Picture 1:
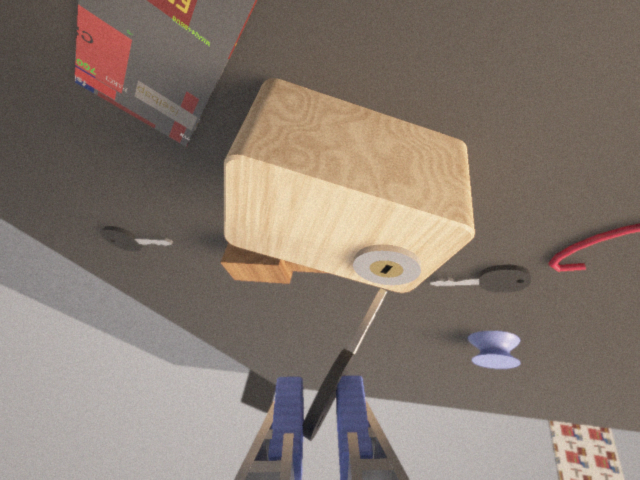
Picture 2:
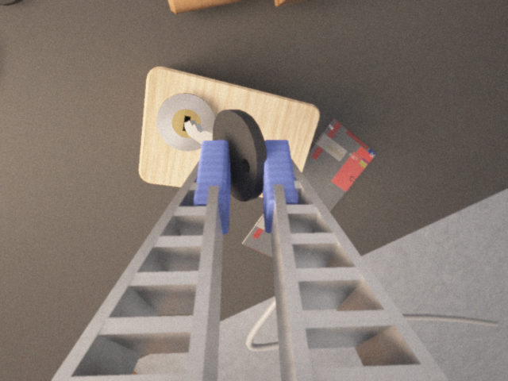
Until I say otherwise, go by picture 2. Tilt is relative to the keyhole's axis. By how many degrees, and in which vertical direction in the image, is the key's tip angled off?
4.3° up
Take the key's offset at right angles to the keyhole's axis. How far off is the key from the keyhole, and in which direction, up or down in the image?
1.0 mm up
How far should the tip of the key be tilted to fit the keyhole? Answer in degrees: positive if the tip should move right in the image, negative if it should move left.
+19.9°
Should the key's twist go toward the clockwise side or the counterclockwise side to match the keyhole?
clockwise
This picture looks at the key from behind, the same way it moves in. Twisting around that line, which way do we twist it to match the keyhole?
Clockwise.
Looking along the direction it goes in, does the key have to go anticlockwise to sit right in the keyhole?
No
